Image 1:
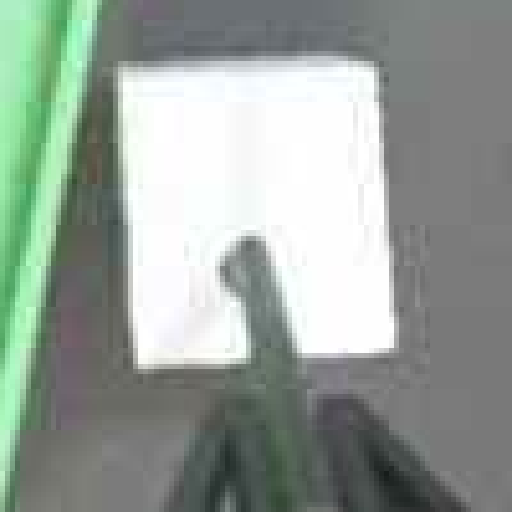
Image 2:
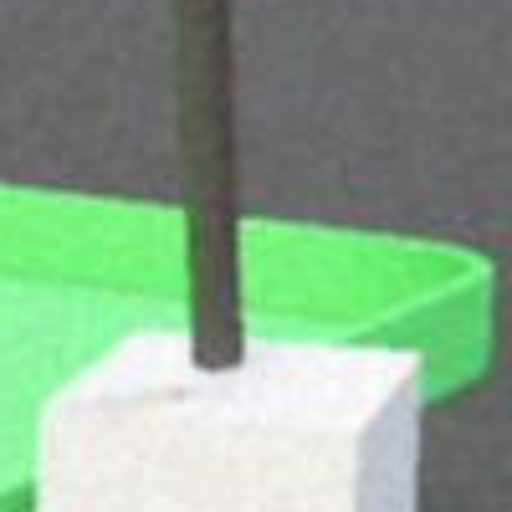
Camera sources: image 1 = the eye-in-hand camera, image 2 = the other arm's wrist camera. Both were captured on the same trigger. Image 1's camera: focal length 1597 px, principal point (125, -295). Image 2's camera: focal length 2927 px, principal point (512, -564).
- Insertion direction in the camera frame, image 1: [-0.05, 0.16, 0.99]
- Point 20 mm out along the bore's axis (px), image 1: (267, 306)
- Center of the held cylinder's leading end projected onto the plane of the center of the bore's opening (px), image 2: (216, 388)
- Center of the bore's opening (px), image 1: (244, 271)
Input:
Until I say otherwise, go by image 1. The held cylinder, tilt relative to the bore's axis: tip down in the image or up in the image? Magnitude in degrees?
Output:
9° up
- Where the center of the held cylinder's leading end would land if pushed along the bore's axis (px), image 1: (248, 251)
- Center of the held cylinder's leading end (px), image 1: (251, 255)
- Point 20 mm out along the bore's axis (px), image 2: (214, 186)
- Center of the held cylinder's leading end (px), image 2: (218, 362)
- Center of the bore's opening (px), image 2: (204, 393)
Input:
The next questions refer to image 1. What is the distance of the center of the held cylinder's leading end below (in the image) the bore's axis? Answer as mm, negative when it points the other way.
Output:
-2
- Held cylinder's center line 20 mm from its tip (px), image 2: (208, 163)
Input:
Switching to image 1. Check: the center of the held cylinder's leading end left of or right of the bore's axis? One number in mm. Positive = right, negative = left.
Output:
1
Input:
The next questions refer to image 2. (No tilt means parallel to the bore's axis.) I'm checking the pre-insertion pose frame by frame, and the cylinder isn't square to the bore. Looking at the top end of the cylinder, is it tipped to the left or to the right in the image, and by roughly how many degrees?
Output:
To the left, about 5°
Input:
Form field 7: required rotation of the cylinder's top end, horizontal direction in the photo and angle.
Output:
Right, 5°
